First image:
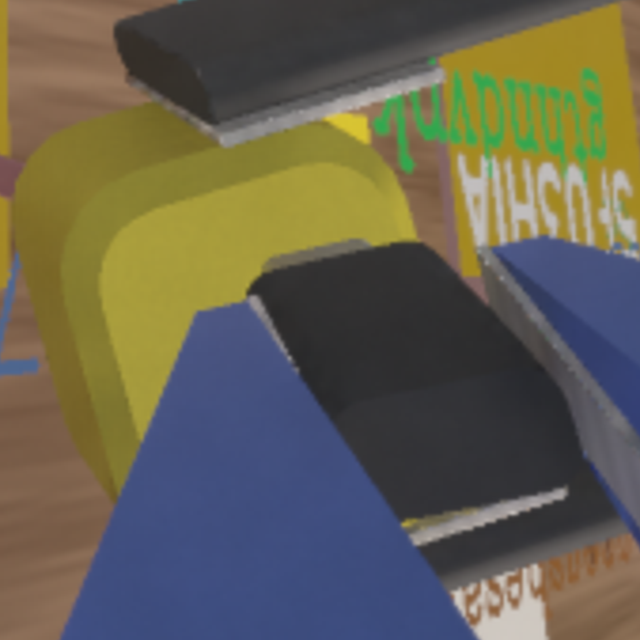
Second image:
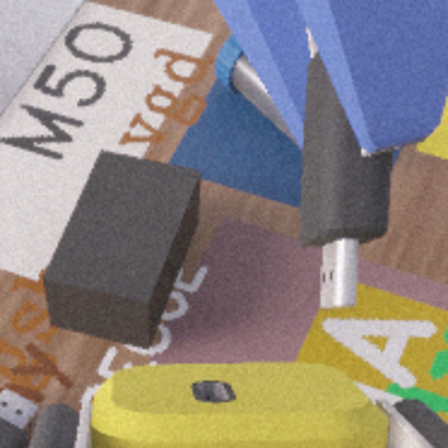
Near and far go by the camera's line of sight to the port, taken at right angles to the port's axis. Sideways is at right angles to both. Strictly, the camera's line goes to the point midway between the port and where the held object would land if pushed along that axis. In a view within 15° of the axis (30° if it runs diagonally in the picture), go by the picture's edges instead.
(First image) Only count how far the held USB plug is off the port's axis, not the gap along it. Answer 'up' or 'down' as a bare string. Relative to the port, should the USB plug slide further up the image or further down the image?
down
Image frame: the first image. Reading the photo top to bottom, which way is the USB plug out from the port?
Toward the top
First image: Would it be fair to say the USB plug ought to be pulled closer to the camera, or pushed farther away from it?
pushed
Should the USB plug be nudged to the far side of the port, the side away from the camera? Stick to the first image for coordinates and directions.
Yes
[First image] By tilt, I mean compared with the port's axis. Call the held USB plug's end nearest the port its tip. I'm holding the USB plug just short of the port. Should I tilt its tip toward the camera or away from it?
Toward the camera.
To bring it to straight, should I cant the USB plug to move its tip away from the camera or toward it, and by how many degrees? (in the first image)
Tip toward the camera, 6.0°
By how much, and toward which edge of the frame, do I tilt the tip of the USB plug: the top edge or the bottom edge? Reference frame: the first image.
8.3° toward the bottom edge
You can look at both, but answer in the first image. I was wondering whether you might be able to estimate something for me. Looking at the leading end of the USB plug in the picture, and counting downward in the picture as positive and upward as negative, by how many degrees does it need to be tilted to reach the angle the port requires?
+8.3°
